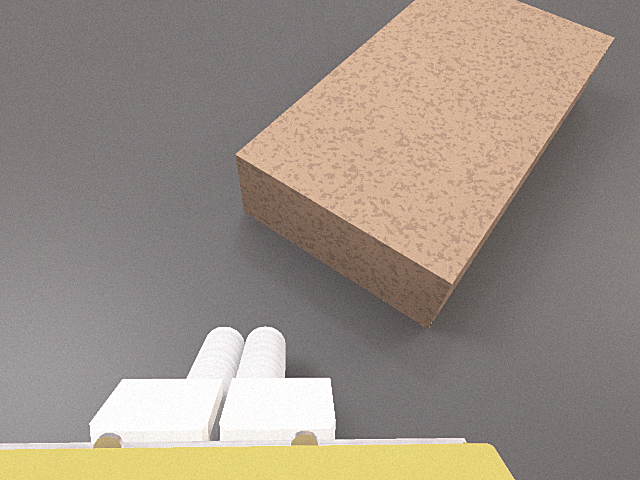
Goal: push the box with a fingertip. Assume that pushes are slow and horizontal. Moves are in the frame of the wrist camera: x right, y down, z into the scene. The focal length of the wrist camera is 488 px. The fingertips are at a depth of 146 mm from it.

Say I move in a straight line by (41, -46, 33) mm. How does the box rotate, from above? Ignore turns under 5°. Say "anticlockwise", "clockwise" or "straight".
straight

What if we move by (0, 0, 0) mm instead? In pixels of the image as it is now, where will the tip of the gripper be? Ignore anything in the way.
(245, 351)

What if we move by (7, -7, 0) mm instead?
(270, 328)
